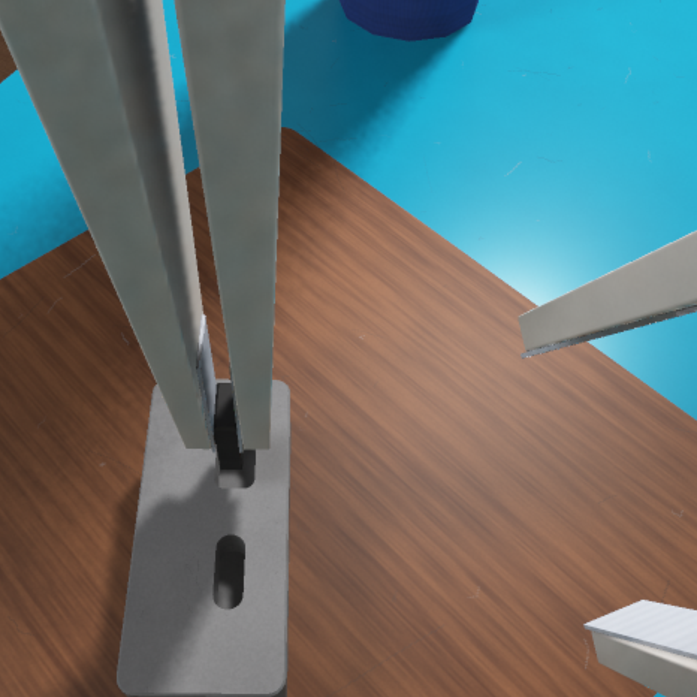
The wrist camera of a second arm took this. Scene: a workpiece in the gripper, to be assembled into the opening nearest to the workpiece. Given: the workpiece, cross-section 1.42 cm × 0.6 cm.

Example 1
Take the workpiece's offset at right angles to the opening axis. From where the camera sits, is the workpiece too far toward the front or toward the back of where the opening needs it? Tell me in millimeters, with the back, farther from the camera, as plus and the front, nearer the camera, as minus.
-2 mm

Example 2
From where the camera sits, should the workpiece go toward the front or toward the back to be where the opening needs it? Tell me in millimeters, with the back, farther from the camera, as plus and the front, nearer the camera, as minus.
+2 mm
